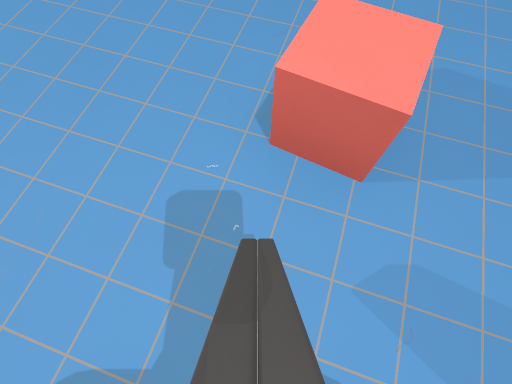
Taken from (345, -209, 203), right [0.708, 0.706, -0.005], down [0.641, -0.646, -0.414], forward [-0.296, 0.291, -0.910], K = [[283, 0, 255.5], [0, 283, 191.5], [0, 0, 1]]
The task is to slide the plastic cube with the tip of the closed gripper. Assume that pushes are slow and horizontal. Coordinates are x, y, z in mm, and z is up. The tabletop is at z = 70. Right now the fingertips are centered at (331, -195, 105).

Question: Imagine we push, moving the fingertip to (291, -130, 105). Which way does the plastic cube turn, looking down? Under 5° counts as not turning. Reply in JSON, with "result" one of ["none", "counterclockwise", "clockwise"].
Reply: {"result": "clockwise"}

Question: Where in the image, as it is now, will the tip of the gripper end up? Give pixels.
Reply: (296, 92)

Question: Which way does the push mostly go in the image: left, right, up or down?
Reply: up

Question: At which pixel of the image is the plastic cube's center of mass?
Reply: (344, 93)
